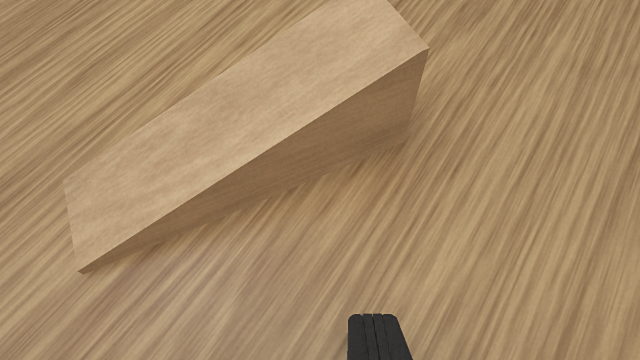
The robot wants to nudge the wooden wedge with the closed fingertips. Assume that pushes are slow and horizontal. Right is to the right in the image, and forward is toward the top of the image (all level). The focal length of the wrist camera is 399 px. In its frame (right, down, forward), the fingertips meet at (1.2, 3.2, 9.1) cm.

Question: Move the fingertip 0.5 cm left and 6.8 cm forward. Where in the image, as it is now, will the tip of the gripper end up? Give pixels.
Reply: (342, 96)

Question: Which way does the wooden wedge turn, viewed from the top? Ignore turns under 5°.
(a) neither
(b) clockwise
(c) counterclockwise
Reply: c
